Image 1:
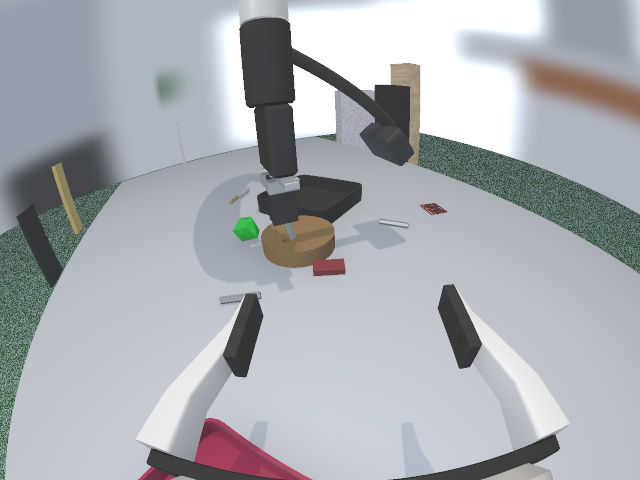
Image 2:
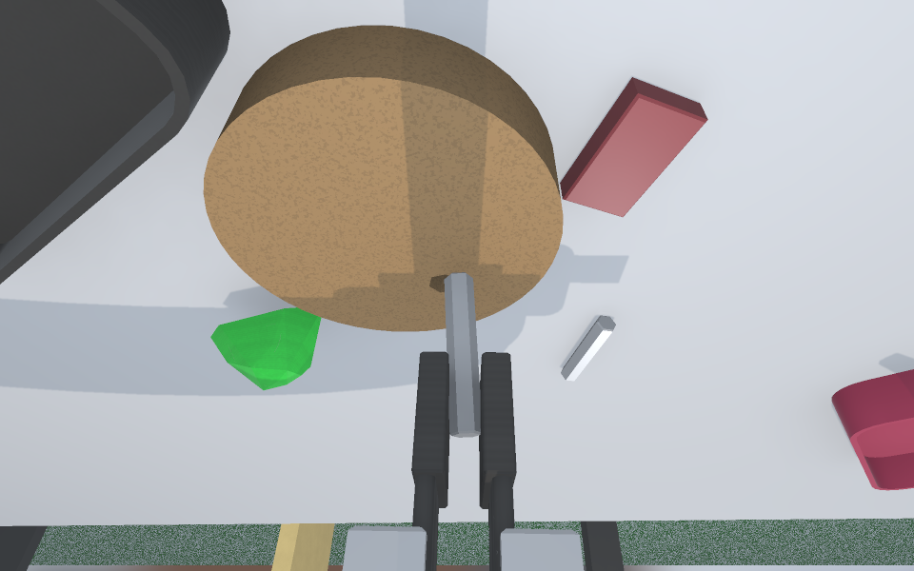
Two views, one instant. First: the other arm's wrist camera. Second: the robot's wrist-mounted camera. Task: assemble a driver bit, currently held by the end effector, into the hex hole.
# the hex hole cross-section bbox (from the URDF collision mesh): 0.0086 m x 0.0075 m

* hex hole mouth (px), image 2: [443, 283]
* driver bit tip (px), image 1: [292, 238]
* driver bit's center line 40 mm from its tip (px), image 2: [466, 431]
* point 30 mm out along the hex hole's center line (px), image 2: [439, 379]
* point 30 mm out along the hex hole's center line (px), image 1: [282, 216]
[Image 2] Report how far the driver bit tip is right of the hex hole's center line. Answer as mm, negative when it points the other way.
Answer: 4.1
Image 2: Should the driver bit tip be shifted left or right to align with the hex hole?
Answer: left
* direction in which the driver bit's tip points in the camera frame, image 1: [0.23, 0.76, 0.61]
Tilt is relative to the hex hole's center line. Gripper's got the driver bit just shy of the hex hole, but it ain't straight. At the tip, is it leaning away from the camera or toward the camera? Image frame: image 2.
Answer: Toward
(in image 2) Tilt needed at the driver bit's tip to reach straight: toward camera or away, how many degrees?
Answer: Away, 12°
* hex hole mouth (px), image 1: [285, 240]
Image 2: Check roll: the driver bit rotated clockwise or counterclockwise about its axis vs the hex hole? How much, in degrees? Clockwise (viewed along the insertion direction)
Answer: clockwise, 18°
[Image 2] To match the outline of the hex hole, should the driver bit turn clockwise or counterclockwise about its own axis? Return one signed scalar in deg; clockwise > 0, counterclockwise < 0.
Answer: -18
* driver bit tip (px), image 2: [458, 277]
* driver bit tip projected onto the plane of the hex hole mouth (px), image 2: [458, 266]
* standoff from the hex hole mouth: 3.8 mm
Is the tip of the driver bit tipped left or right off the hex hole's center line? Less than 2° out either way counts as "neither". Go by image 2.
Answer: left
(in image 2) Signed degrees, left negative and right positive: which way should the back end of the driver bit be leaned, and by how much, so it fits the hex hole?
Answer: -4°
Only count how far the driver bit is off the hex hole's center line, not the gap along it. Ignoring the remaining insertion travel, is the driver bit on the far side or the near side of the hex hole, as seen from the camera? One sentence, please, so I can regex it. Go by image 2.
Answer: It is on the near side.
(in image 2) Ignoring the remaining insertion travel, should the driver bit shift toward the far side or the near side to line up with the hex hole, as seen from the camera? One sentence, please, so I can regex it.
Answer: It should shift toward the far side.
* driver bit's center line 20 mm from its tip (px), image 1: [287, 223]
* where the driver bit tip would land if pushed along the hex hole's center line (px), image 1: [293, 240]
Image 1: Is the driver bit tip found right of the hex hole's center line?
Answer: yes
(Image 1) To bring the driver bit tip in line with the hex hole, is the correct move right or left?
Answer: left
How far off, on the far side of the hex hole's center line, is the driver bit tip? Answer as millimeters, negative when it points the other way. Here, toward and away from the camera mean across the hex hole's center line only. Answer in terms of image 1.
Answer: -2.7
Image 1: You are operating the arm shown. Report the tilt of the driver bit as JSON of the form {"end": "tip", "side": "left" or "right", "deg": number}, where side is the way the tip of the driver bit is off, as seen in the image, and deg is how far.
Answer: {"end": "tip", "side": "right", "deg": 12}
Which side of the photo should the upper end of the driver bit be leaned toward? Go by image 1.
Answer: The right.
